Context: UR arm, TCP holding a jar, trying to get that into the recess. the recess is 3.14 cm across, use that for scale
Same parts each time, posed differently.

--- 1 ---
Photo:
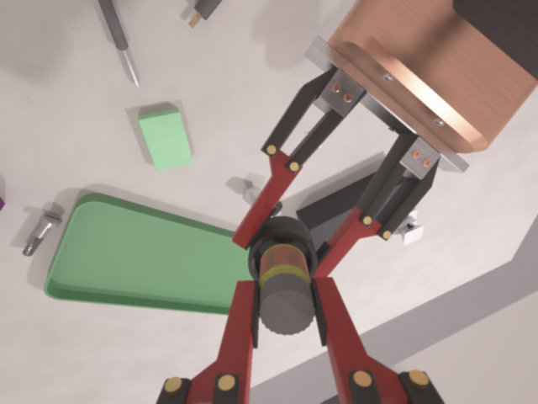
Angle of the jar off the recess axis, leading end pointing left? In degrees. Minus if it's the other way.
-0.2
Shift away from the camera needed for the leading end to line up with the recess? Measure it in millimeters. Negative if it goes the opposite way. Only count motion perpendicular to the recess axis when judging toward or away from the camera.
2.4
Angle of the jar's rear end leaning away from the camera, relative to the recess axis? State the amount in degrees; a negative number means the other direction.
0.0
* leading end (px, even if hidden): [283, 262]

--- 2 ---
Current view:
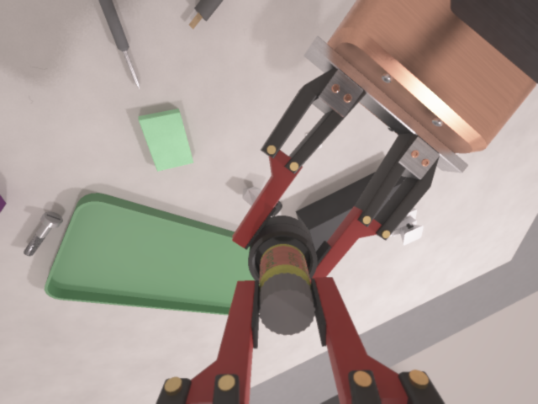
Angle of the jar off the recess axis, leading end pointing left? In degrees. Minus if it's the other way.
0.0
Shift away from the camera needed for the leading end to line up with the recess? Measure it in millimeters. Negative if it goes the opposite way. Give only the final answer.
2.5
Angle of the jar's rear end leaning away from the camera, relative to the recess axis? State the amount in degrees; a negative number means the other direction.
0.0
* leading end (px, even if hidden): [282, 262]

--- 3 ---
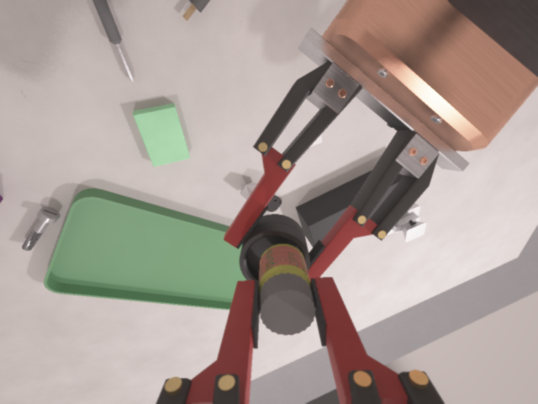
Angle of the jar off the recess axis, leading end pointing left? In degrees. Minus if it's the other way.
2.3
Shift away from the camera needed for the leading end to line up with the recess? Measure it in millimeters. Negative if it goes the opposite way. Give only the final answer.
0.9
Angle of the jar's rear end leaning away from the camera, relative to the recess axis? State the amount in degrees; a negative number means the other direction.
-1.1
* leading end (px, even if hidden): [282, 262]

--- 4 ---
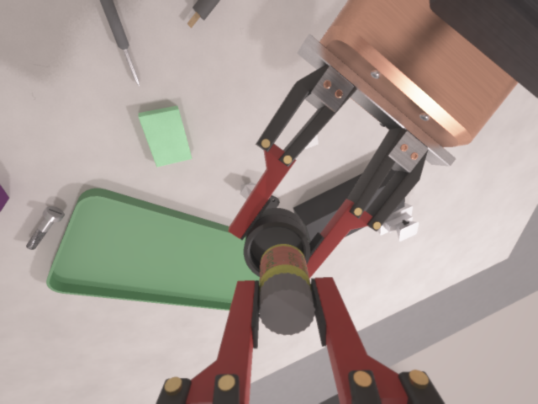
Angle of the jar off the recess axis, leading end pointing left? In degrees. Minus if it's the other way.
-0.1
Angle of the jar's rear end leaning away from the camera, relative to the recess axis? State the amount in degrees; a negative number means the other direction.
0.0
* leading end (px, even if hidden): [282, 262]
